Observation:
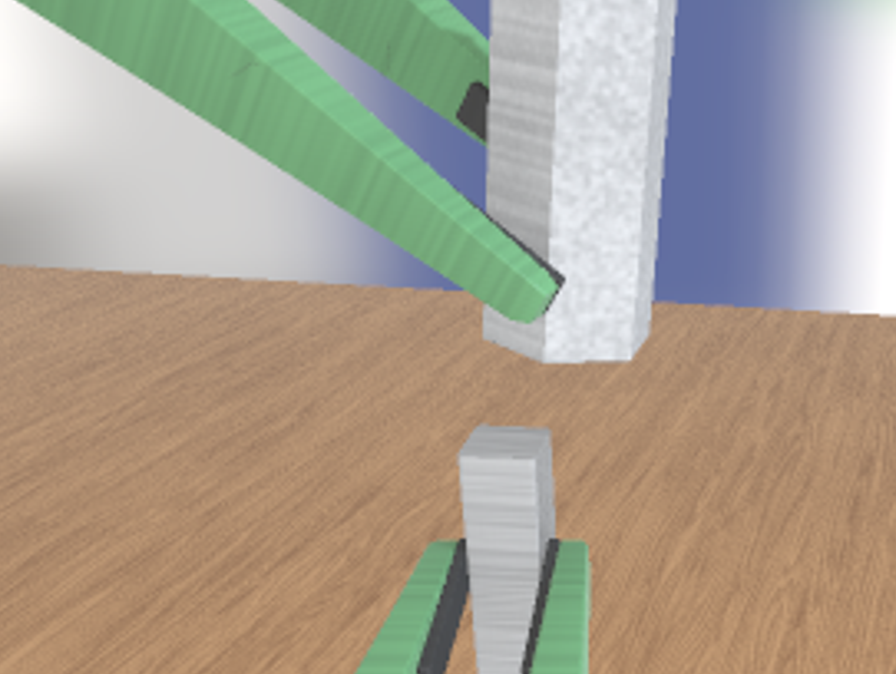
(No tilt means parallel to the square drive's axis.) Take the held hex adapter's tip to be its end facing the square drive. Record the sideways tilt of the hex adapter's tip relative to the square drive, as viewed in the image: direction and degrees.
Left, 5°

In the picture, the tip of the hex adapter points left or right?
left

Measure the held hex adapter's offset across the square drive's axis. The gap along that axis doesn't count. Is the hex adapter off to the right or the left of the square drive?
It's off to the right.

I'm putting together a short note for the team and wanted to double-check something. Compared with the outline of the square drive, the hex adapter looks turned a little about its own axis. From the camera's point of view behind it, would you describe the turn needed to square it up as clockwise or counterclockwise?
Counterclockwise

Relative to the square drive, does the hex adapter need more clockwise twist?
No.

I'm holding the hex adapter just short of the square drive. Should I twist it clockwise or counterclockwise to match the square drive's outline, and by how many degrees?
Counterclockwise, 34 degrees.
